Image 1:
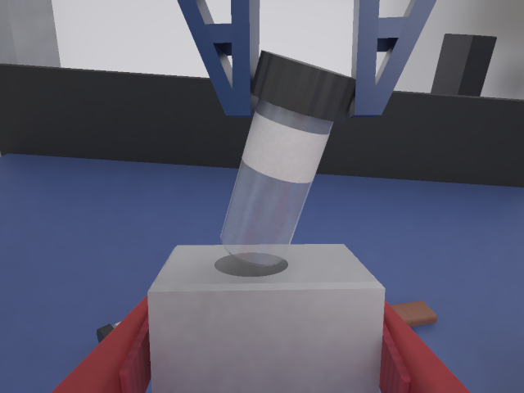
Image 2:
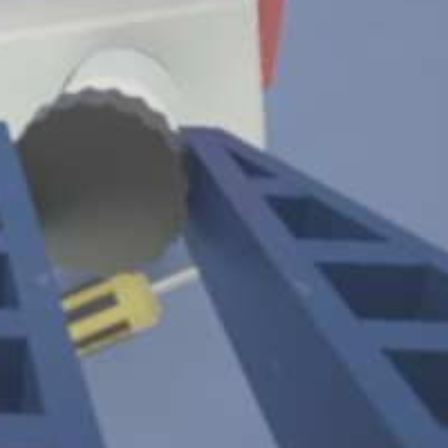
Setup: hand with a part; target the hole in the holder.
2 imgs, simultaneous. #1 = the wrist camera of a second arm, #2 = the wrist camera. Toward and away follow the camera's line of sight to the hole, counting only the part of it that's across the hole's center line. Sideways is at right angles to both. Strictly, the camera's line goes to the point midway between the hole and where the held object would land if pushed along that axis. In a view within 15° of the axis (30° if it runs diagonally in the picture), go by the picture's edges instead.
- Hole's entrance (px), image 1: (251, 263)
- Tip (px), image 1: (252, 248)
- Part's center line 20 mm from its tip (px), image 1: (276, 170)
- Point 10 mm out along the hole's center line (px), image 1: (251, 223)
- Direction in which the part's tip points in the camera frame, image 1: [-0.28, 0.89, 0.36]
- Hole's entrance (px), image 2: (118, 102)
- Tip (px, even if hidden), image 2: (122, 100)
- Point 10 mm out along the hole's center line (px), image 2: (133, 132)
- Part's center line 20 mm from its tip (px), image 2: (111, 136)
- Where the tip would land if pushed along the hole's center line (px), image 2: (115, 87)
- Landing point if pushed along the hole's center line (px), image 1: (252, 267)
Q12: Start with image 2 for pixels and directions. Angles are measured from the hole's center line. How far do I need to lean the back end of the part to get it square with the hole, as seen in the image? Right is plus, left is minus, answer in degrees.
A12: 10°
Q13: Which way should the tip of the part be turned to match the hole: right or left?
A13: Left
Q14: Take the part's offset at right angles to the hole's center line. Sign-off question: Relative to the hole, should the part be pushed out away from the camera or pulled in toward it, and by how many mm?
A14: Out away from the camera, 2.5 mm
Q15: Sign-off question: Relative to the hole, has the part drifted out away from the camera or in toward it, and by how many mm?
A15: In toward the camera, 2.5 mm
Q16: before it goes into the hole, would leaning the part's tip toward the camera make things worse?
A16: no
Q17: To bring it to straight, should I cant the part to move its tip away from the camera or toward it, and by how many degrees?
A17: Tip toward the camera, 18°
